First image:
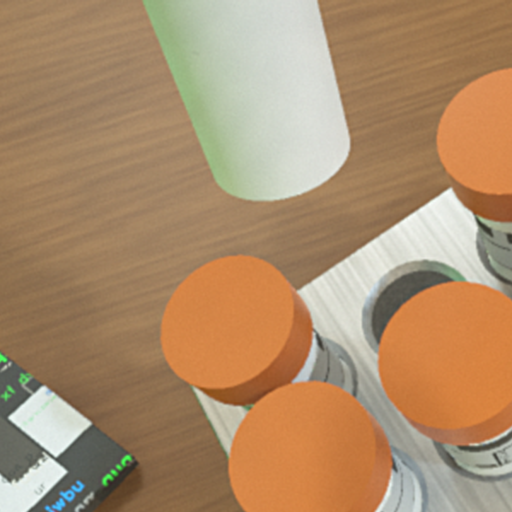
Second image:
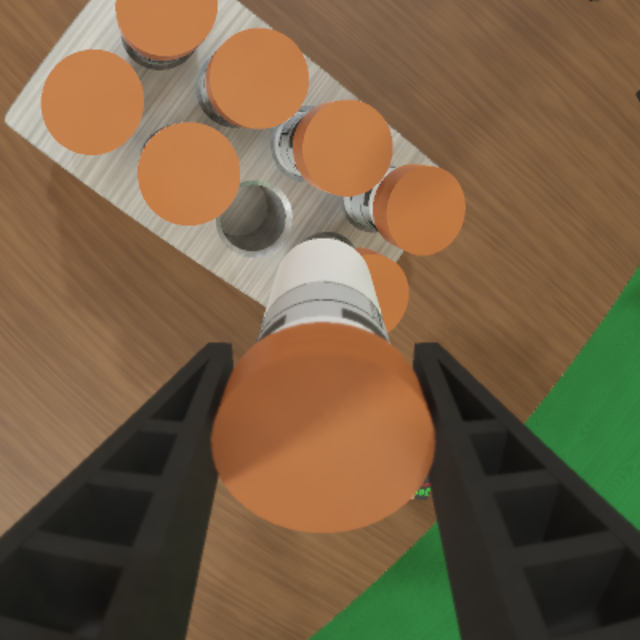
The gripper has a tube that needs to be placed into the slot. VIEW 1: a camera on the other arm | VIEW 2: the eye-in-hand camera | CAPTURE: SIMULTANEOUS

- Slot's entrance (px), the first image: [417, 312]
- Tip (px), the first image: [282, 158]
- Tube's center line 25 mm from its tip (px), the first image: [240, 25]
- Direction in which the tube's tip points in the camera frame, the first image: [0.14, 0.59, 0.80]
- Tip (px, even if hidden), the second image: [323, 283]
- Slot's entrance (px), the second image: [254, 219]
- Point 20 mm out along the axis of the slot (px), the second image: [266, 228]
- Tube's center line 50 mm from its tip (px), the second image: [323, 365]
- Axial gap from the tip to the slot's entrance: 70.6 mm
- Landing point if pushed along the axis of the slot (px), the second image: [263, 235]
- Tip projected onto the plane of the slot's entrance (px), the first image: [390, 318]
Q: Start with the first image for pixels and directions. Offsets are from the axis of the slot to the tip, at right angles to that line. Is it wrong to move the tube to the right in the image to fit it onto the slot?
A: No
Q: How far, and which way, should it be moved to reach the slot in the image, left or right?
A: 7.1 mm right
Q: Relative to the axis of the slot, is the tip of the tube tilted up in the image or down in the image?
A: Down
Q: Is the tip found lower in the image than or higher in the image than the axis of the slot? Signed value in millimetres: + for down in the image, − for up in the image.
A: +0.9
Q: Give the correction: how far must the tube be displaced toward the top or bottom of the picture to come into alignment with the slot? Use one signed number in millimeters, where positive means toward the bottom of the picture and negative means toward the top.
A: -0.9 mm
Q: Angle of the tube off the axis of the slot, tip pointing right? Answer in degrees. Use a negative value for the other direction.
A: -6
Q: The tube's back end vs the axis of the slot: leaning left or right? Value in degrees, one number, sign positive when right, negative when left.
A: +6
